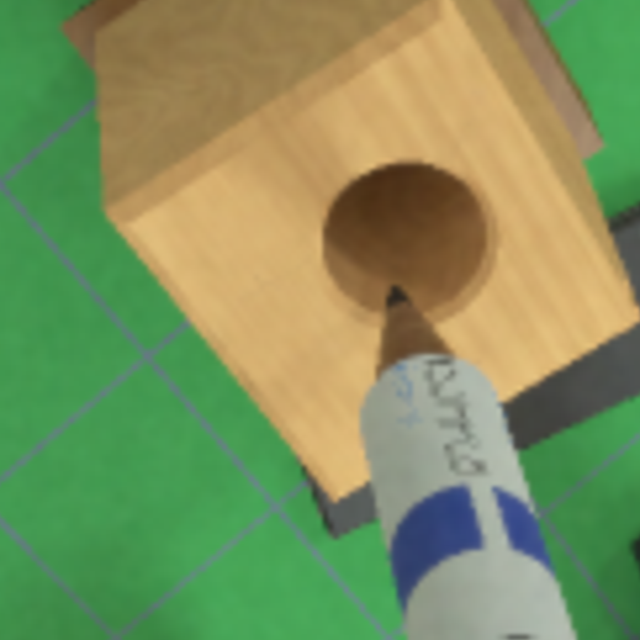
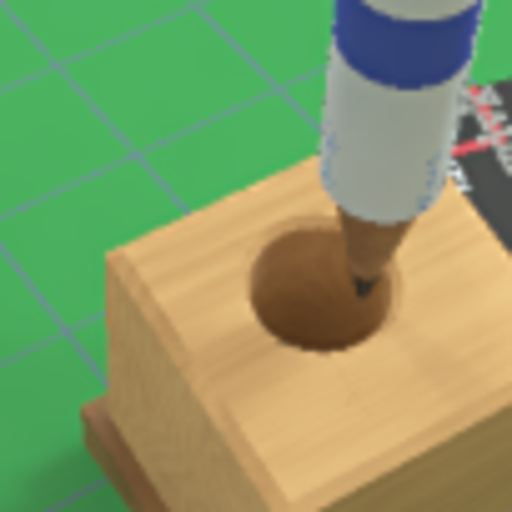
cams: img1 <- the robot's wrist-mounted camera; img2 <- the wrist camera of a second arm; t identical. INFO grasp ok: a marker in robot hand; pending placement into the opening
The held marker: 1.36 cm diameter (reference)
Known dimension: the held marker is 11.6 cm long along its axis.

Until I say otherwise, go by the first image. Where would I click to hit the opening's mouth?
(405, 246)
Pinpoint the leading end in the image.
(394, 291)
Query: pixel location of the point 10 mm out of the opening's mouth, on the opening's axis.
(418, 295)
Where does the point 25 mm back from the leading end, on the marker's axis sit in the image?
(428, 415)
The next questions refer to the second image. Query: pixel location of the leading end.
(363, 293)
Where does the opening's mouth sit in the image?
(321, 284)
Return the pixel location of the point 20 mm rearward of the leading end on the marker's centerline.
(378, 198)
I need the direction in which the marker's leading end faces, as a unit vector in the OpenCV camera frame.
[-0.08, 0.51, 0.86]
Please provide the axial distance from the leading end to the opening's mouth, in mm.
0.2 mm
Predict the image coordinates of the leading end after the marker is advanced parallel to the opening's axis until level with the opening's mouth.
(363, 294)
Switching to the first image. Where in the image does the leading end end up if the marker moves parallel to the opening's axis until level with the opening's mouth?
(394, 290)
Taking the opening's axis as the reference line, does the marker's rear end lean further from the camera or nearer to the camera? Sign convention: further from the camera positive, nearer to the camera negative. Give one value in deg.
-2
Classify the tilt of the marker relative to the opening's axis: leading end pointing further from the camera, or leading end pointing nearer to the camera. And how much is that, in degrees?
Further, 2°
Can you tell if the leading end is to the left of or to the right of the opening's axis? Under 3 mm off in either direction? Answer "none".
none
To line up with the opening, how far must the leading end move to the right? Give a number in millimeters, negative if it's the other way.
2.2
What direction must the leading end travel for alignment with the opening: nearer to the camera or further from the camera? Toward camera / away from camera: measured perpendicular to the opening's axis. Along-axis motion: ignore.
Nearer
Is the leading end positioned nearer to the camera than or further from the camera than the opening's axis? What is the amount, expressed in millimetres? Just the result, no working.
Further, 4.5 mm
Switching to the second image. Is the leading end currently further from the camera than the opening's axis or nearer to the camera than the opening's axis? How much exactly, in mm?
Nearer, 0.3 mm
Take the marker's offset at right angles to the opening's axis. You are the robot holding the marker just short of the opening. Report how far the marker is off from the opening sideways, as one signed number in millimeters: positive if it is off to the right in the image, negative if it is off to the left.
+5.0 mm
